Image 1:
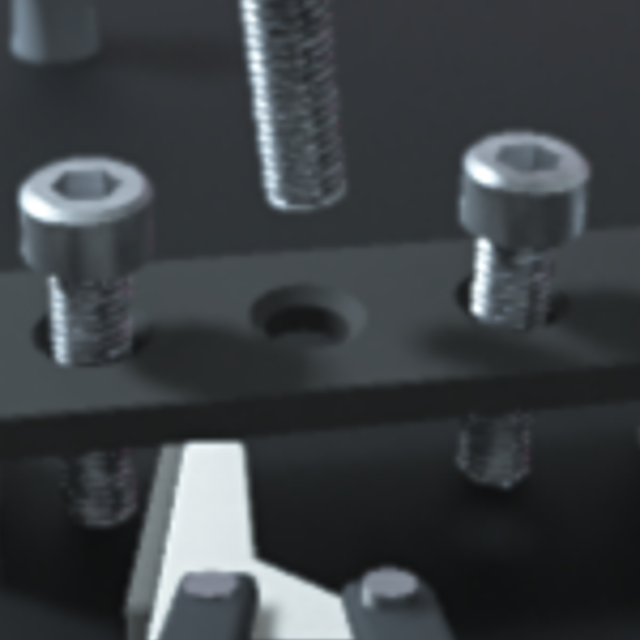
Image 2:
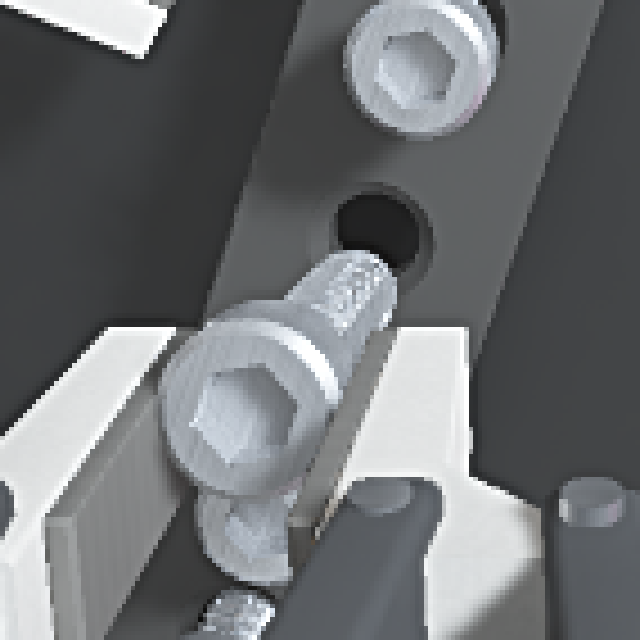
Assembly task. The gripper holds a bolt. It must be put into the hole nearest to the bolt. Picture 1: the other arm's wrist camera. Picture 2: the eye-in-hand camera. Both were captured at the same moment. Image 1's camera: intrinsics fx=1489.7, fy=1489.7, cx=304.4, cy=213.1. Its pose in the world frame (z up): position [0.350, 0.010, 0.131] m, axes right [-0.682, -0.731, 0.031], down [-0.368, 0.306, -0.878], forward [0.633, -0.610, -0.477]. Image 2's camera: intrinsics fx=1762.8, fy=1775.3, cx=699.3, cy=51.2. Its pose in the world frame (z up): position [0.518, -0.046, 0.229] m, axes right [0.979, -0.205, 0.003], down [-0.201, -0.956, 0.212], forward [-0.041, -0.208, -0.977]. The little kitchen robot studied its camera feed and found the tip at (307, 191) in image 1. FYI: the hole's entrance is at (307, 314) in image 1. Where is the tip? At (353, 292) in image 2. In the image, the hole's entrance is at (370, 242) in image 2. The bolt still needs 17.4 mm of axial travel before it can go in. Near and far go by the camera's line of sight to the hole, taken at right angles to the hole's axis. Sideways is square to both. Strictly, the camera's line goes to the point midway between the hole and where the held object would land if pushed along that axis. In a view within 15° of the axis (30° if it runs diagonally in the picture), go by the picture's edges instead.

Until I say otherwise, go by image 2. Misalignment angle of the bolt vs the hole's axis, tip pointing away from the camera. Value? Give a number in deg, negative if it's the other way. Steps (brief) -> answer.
If it were straight, the bolt would be seen about 23° from end-on
It's seen about 16° from end-on
Its tail end leans 23 - 16 = 7° closer to the camera, so its tip points farther from the camera
Answer: 7
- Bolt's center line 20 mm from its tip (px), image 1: (291, 46)
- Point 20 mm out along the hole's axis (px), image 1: (313, 176)
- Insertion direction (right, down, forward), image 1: [-0.03, 0.88, 0.48]
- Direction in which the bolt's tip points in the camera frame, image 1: [0.10, 0.84, 0.53]
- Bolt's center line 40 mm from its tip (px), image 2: (269, 387)
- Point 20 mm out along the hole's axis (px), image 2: (337, 301)
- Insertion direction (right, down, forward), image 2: [0.00, -0.21, 0.98]
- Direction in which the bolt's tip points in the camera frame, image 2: [-0.01, -0.07, 1.00]
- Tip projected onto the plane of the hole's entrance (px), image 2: (380, 242)
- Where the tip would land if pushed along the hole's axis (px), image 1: (303, 310)
